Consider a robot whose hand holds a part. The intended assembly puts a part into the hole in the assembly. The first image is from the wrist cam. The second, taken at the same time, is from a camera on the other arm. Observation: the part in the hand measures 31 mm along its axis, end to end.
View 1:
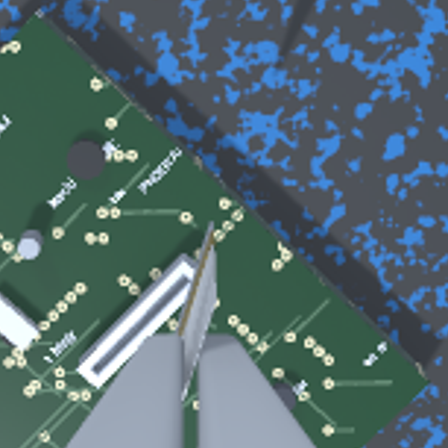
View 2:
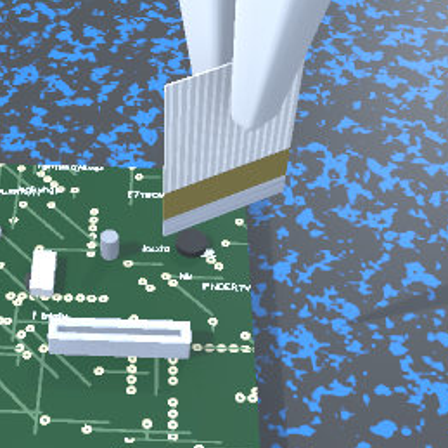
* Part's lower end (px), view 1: x=190, y=290
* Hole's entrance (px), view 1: x=140, y=325
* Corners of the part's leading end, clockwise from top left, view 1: x=209, y=223, x=212, y=224, x=171, y=354, x=167, y=353
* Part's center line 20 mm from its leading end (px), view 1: x=189, y=344
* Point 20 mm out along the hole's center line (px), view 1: x=135, y=368
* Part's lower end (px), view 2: x=223, y=212
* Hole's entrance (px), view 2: x=119, y=329
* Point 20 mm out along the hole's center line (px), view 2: x=119, y=259
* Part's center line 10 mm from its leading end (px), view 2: x=227, y=169
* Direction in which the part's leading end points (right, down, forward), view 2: [0.04, 0.58, 0.81]
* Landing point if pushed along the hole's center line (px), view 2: x=209, y=314
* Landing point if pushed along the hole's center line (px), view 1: x=191, y=238

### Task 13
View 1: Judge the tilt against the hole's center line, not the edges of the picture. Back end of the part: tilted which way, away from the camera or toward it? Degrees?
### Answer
Away from the camera, 3°

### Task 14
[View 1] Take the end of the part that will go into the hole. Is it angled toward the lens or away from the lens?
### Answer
Toward the lens

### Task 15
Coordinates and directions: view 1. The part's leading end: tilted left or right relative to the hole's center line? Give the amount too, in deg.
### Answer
Left, 1 deg

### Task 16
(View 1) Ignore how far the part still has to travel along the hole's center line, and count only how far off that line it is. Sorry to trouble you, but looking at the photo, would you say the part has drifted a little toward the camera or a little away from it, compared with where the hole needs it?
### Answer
toward

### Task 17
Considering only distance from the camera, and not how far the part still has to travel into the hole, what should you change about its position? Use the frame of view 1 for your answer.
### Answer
Move it farther from the camera

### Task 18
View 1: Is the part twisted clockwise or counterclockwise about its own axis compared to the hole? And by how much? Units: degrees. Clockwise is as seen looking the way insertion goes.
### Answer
Counterclockwise, 26 deg

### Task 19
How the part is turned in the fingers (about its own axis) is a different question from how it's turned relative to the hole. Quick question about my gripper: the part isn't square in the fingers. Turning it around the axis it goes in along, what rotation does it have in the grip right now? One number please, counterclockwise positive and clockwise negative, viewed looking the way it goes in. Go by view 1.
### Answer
-17°

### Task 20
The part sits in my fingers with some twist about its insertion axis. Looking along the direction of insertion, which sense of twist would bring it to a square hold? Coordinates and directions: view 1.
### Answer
Counterclockwise

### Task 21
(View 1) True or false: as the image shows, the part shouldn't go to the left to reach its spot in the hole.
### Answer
False

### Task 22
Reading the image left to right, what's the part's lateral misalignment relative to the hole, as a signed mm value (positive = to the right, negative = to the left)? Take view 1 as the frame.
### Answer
+7 mm

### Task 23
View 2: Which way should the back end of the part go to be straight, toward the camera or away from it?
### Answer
Away from the camera, by 2°.

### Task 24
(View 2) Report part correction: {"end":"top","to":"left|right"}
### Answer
{"end":"top","to":"right"}
